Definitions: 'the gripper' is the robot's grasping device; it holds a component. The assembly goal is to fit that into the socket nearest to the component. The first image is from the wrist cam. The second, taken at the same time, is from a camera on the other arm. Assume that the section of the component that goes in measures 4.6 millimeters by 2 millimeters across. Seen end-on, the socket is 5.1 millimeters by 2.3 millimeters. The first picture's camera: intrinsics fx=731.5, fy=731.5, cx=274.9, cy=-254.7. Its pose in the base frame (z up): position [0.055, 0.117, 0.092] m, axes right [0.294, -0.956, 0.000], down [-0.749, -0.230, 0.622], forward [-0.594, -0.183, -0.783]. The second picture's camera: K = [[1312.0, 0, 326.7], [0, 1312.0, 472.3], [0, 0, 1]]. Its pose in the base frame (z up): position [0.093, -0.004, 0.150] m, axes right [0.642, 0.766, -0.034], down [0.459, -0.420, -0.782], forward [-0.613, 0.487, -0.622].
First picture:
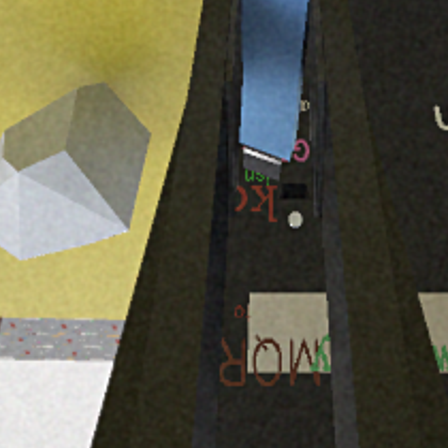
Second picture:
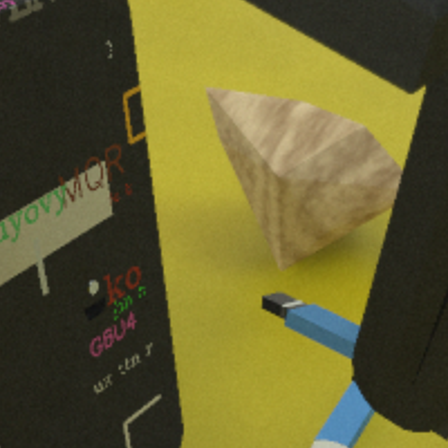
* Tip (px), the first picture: (263, 166)
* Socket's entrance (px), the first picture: (294, 191)
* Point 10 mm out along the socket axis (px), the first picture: (295, 163)
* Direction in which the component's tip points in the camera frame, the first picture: [-0.05, 0.85, 0.52]
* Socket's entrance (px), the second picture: (95, 309)
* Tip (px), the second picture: (269, 300)
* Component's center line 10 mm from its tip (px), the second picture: (326, 328)
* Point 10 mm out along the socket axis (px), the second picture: (146, 327)
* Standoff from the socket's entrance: 29.9 mm
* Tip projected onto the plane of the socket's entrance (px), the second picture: (107, 249)
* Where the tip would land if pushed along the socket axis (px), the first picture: (265, 253)

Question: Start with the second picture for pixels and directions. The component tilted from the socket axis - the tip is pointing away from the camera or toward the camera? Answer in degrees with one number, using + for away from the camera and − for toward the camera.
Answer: -2

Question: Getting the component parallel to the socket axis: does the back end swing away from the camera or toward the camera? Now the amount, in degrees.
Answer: Toward, 2°

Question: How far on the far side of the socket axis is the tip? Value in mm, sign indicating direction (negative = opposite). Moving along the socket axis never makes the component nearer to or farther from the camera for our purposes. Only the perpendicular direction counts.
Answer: -1.7

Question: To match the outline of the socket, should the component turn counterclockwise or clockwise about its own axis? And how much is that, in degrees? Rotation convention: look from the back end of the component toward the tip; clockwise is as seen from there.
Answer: Counterclockwise, 19°

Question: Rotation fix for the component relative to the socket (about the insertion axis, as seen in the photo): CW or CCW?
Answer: CCW

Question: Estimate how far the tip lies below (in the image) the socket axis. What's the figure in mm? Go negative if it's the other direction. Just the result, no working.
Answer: -9.2

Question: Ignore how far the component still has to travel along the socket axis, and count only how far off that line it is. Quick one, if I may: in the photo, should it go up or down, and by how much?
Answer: Down, 9.2 mm

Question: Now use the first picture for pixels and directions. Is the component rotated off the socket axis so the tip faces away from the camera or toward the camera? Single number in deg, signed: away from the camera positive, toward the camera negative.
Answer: -7

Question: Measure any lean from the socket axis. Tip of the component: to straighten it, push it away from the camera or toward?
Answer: Away
